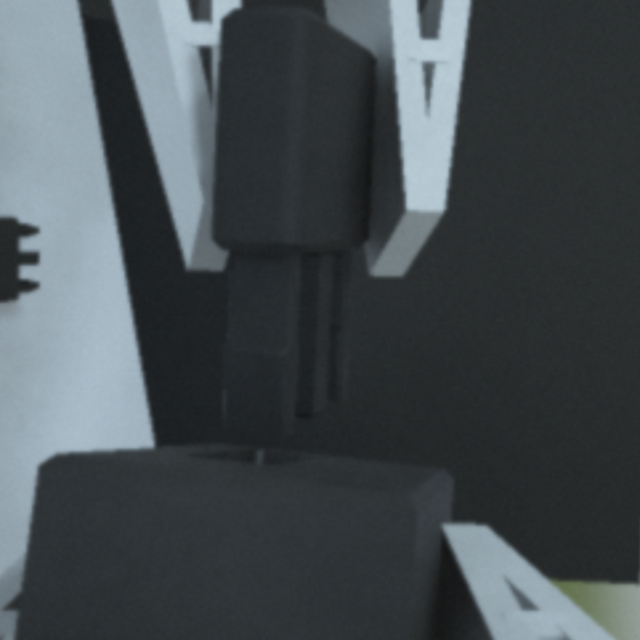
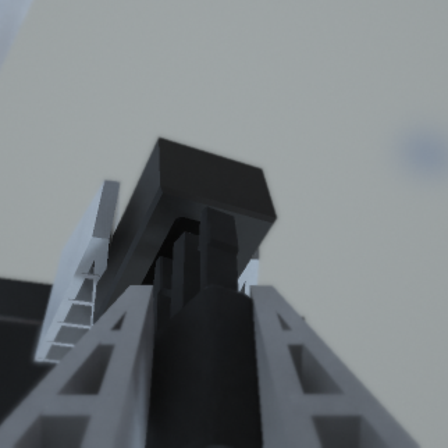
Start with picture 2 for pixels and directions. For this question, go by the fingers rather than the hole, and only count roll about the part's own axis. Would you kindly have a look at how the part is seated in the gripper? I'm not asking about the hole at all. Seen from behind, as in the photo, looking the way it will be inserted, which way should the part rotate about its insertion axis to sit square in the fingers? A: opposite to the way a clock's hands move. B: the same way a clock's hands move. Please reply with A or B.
A
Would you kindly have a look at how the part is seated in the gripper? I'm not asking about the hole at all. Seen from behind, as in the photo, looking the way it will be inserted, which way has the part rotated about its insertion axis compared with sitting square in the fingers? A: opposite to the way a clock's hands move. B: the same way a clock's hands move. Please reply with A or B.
B
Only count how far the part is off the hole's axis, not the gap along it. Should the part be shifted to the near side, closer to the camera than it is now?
No
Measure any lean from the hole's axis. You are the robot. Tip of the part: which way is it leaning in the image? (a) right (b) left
a
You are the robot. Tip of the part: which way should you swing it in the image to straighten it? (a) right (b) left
b
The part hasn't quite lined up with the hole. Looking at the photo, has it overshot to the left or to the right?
It has overshot to the right.
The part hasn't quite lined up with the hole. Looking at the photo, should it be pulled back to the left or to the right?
It should be pulled back to the left.
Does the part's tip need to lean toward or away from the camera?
It needs to lean away from the camera.
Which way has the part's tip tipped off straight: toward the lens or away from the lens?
Toward the lens, by 10°.
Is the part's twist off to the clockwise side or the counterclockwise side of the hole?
clockwise
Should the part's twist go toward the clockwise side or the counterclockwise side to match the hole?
counterclockwise
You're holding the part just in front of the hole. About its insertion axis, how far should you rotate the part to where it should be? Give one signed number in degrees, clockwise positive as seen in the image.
-6°
